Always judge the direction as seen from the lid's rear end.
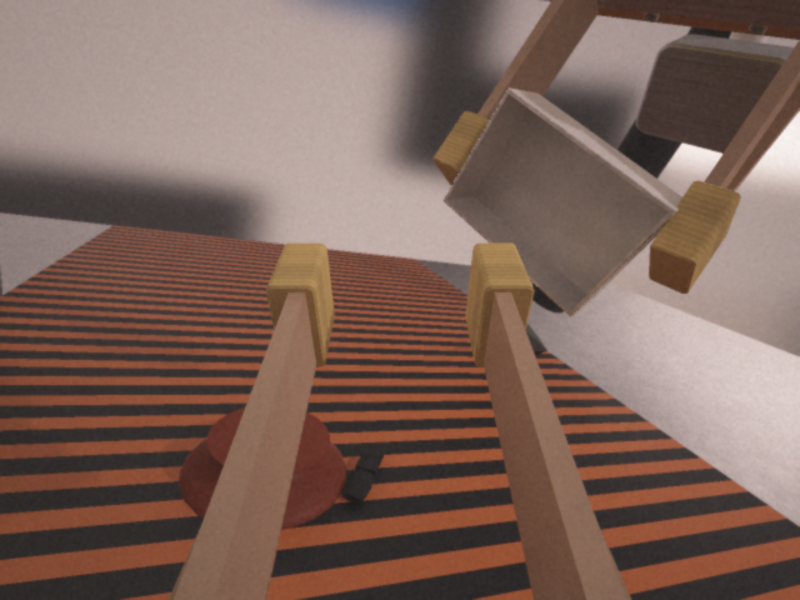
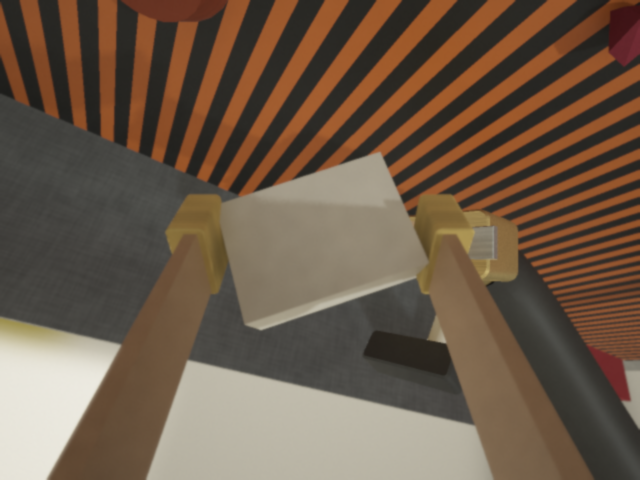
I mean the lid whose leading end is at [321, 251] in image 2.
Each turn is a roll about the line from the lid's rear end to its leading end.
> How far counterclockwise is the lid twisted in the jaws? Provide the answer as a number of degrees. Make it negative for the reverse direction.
18
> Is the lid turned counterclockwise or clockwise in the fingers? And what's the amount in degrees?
Counterclockwise, 18 degrees
